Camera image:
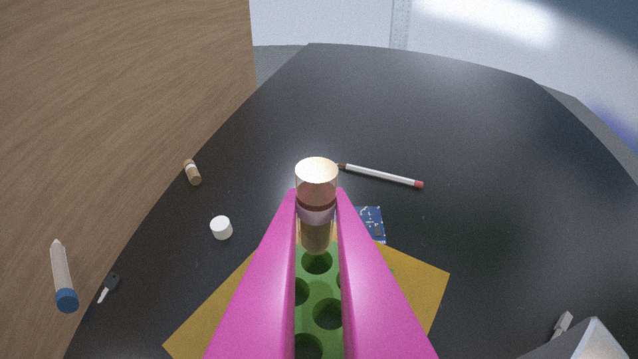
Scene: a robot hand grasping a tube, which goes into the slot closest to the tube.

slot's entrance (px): [316, 261]
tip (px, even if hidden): [315, 242]
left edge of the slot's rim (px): [300, 261]
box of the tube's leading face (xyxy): [300, 231, 329, 255]
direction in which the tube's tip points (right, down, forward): [-0.02, 0.77, 0.63]
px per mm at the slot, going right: 1.8
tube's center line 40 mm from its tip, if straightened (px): [313, 184]
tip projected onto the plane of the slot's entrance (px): [315, 260]

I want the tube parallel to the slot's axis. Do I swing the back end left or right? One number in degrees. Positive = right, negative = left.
-2

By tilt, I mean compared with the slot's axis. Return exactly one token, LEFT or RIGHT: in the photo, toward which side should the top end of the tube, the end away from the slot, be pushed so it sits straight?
LEFT

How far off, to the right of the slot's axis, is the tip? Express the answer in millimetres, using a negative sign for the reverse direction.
-0.7
